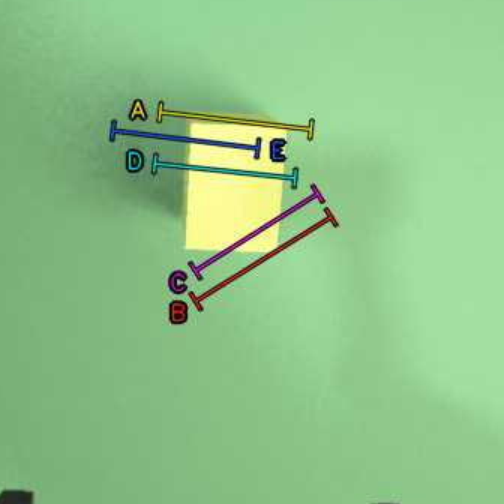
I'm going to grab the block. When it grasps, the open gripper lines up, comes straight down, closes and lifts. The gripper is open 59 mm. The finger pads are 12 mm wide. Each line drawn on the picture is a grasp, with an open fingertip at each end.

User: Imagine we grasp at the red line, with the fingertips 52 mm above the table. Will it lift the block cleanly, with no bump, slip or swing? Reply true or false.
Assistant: false
